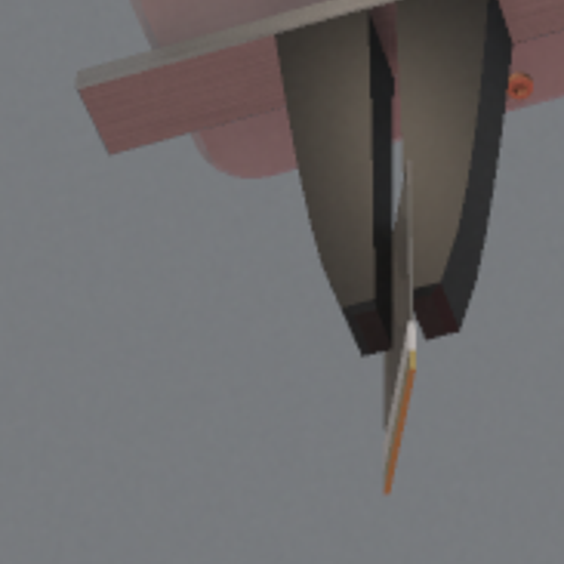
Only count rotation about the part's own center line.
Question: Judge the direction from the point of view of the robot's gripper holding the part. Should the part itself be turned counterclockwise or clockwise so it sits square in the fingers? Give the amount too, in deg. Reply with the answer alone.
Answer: clockwise, 27°
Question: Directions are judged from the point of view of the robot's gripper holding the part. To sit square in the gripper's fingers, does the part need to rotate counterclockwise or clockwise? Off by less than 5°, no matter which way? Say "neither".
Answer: clockwise
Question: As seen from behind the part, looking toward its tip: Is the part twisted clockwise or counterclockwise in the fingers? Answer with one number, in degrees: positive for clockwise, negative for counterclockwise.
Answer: -27
